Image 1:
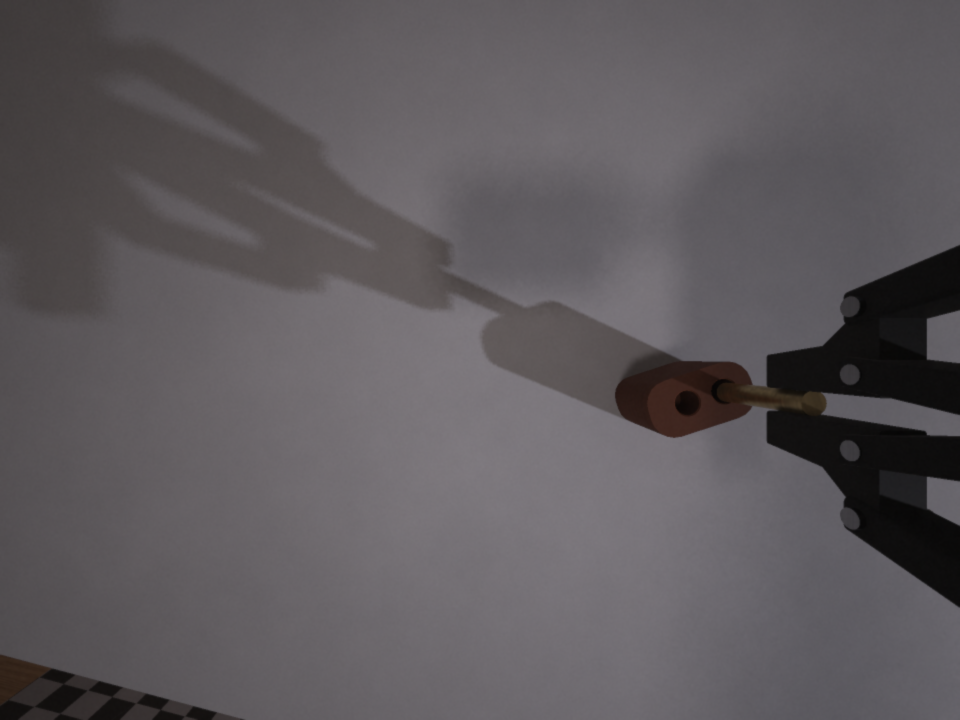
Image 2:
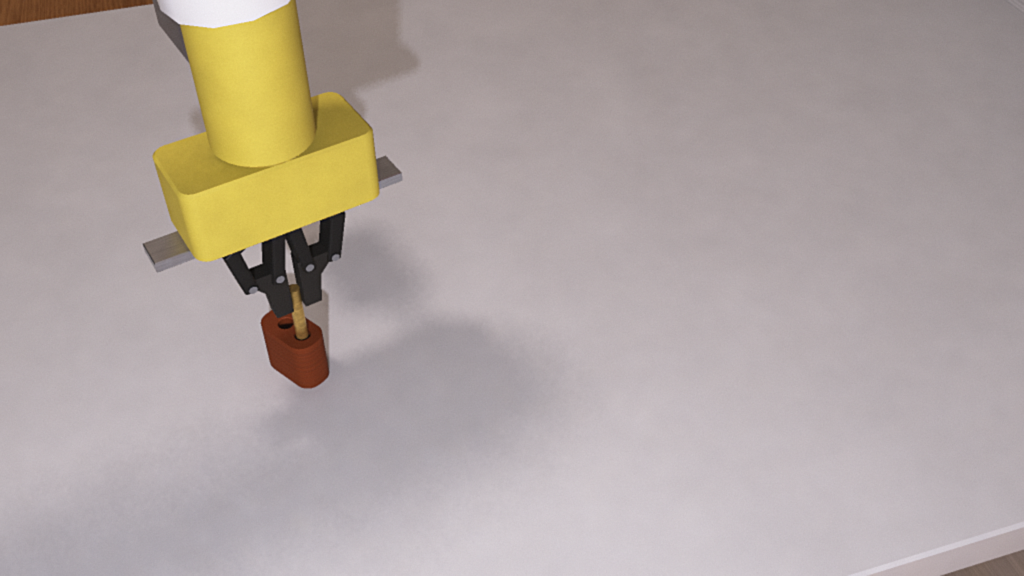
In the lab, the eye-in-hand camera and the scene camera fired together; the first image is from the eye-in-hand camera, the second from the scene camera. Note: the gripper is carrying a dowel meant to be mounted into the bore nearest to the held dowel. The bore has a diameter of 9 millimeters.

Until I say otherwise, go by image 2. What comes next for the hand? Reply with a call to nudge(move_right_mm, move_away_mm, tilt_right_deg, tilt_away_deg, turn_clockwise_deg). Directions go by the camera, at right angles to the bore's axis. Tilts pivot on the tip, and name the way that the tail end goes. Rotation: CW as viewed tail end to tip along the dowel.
nudge(0.1, 0.7, 0, 0, 0)
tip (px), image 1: [726, 392]
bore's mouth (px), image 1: [724, 391]
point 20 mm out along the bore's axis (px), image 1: [765, 396]
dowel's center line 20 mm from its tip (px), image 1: [767, 397]
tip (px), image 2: [302, 334]
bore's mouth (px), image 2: [302, 334]
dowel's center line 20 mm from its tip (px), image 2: [297, 309]
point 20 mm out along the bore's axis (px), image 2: [297, 309]
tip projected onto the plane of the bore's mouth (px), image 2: [302, 335]
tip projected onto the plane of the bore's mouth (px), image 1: [725, 392]
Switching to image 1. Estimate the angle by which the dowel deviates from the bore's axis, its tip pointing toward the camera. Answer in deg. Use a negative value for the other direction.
0
